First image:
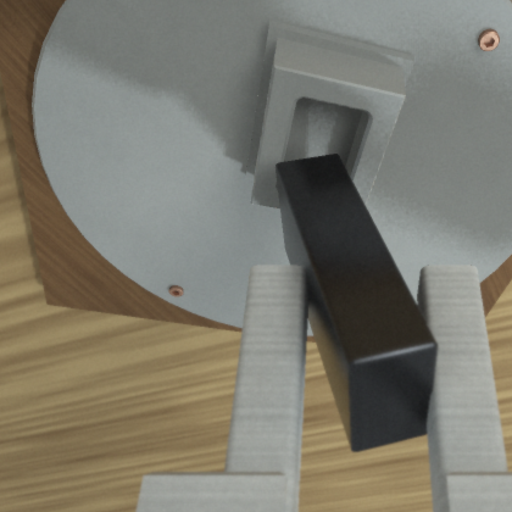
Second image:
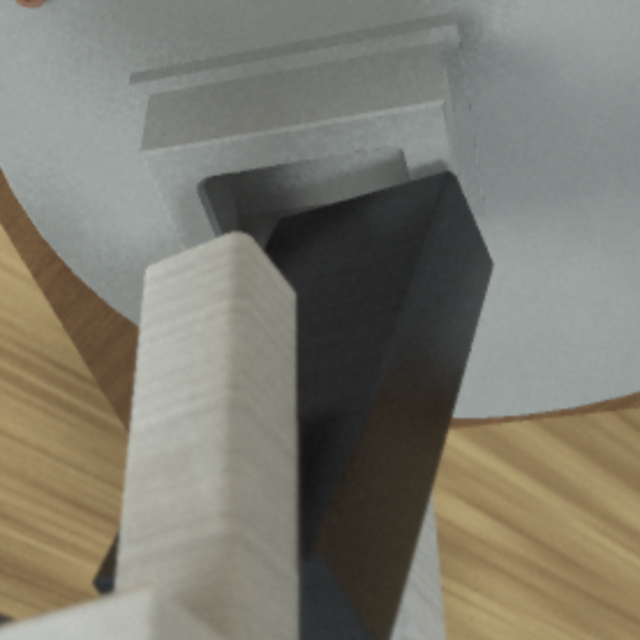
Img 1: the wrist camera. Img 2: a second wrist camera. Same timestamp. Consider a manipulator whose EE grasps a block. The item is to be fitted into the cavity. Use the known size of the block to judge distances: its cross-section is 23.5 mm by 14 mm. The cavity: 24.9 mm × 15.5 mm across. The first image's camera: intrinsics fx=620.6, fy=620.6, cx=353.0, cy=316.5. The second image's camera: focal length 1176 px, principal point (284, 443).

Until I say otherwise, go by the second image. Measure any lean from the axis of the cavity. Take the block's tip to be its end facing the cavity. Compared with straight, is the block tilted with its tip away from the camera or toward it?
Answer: It's tilted with its tip away from the camera.
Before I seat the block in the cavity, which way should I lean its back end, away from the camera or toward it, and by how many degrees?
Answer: Away from the camera, by 10.3 degrees.
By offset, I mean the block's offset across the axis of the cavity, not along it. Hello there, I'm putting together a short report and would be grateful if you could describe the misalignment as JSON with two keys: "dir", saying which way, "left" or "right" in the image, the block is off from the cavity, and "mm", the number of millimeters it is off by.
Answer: {"dir": "right", "mm": 8.7}
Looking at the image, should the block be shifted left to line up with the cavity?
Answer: Yes
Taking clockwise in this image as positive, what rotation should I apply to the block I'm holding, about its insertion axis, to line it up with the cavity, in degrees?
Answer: +14.6°
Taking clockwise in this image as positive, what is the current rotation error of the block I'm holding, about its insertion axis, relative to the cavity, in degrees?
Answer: -14.6°
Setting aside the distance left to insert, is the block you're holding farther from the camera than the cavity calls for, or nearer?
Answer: Nearer
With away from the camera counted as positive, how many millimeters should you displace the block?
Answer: 1.4 mm
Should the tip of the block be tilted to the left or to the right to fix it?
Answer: The tip should be tilted to the left.
